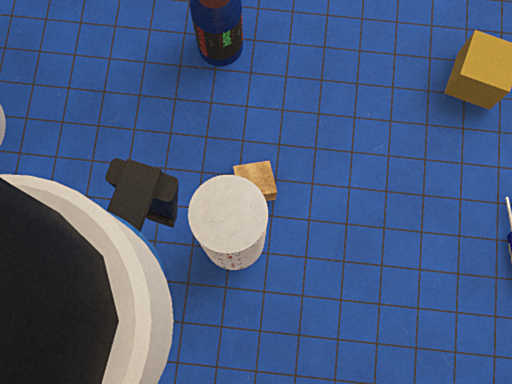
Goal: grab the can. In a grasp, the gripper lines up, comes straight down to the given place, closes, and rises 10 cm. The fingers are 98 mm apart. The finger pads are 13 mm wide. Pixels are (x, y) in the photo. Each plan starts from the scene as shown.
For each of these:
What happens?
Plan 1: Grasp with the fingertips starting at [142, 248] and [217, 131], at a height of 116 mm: The fingers miss it, and close on air.
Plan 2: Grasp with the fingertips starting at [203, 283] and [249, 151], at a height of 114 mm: It's held firmly, and lifts cleanly.
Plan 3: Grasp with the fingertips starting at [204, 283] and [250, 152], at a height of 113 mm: It's held firmly, and lifts cleanly.
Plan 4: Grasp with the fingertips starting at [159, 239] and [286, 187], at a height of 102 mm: It's held firmly, and lifts cleanly.
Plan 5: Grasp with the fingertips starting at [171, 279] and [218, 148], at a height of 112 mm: It slips out as the fingers close.
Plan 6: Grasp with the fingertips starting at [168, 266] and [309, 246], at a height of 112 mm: It slips out as the fingers close.
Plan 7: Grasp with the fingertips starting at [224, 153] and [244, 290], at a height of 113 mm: It's held firmly, and lifts cleanly.
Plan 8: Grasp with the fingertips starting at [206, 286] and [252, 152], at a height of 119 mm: It's held firmly, and lifts cleanly.
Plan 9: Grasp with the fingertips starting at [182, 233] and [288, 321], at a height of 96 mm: A finger catches its edge, and pushes it aside.
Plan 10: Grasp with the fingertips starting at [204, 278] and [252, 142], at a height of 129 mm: It's held firmly, and lifts cleanly.
